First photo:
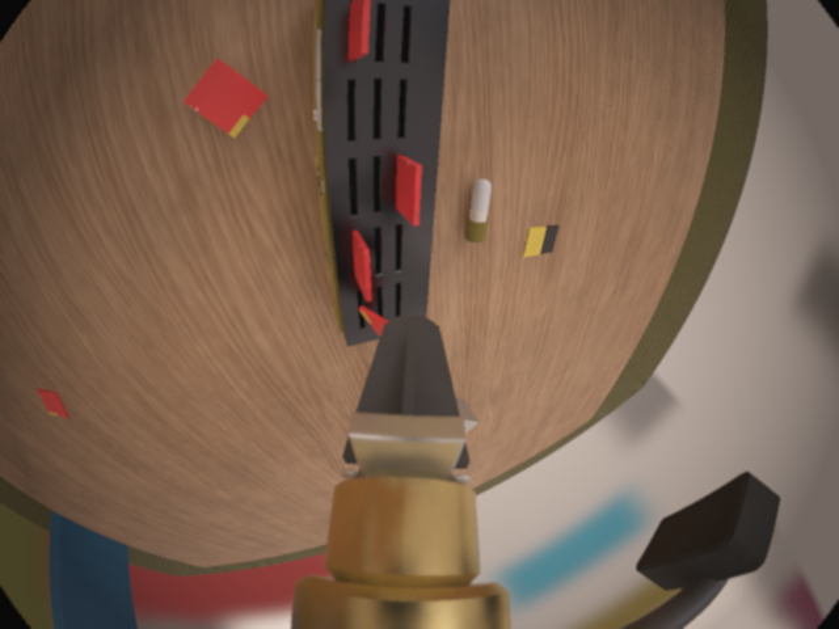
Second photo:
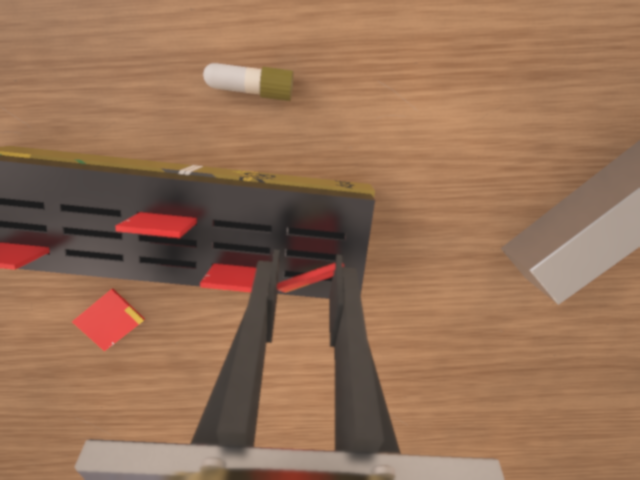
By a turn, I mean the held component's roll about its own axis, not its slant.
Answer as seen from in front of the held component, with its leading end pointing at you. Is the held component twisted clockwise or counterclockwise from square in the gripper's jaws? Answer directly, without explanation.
clockwise
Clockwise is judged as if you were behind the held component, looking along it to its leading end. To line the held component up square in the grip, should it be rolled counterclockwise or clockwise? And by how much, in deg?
clockwise, 23°
